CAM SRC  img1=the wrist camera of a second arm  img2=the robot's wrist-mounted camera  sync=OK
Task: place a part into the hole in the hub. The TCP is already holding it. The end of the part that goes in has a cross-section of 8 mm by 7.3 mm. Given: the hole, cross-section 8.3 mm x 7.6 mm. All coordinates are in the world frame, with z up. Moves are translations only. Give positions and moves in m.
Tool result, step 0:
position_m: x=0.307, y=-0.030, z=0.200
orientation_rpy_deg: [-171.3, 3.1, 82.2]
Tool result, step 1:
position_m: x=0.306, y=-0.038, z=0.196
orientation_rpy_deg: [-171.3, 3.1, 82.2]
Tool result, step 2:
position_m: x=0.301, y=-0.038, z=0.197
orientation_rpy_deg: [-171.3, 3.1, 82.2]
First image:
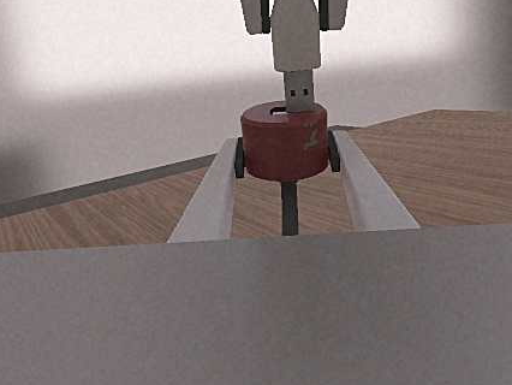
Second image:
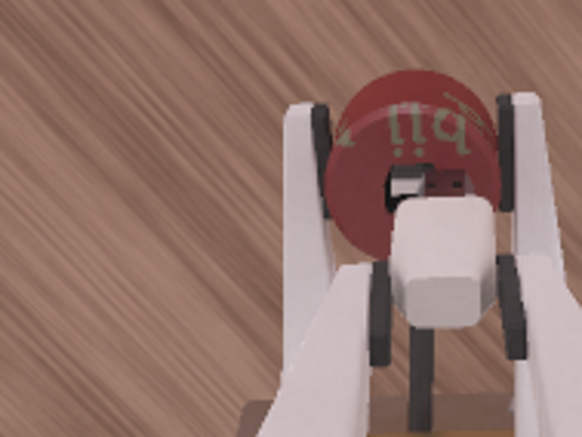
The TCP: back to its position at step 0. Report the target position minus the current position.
x=0.006, y=0.008, z=0.003

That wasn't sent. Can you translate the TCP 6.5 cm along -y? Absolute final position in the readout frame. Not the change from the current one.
x=0.301, y=-0.103, z=0.197
